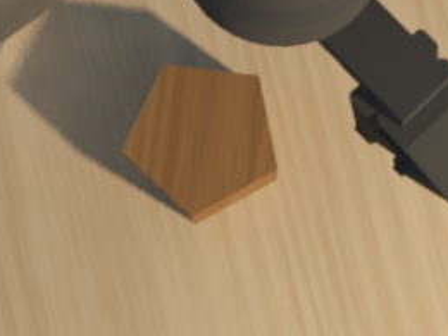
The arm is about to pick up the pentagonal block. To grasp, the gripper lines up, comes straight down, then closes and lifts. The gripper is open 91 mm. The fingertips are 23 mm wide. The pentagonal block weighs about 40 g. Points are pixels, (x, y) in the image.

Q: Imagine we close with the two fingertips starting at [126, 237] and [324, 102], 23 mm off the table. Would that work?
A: Yes
